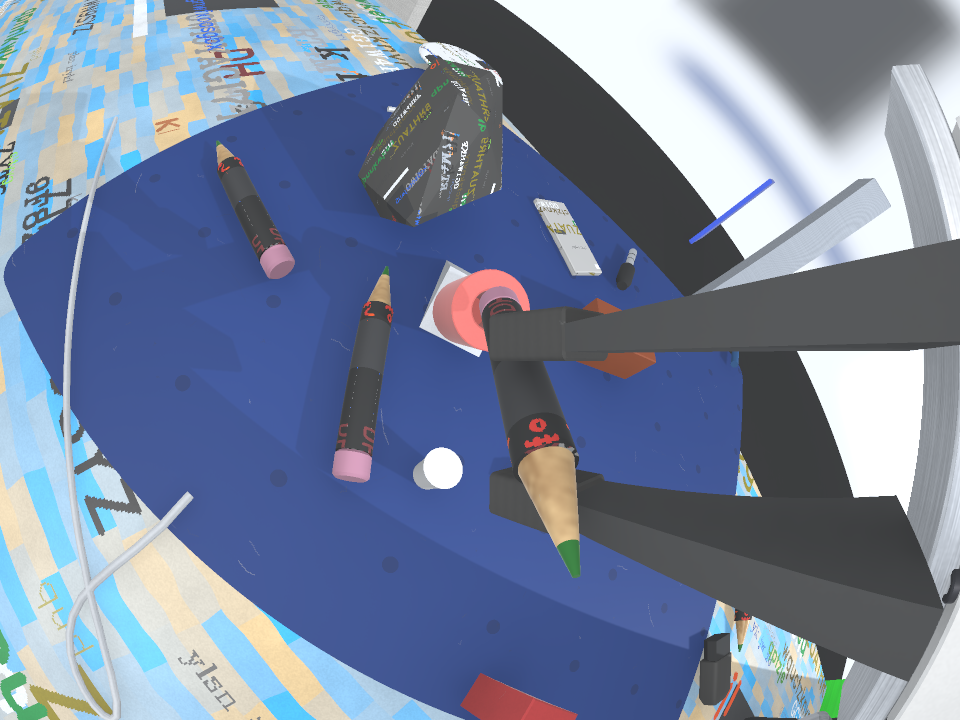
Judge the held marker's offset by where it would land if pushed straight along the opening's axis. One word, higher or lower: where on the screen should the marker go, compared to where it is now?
lower
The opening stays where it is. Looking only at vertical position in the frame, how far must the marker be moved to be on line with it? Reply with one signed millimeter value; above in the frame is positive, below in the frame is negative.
-2.3 mm
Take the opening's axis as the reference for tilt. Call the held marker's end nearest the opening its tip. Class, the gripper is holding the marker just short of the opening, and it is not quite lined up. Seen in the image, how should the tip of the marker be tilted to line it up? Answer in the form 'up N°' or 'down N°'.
down 28°
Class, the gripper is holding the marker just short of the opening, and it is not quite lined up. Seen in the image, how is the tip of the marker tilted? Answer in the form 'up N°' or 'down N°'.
up 28°
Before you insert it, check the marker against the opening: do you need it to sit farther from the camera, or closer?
Farther
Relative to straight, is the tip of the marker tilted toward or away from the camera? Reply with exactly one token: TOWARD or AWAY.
AWAY
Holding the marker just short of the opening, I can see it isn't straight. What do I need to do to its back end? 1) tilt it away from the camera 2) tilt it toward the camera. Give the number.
1
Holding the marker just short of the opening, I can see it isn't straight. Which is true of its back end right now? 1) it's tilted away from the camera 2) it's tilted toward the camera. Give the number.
2
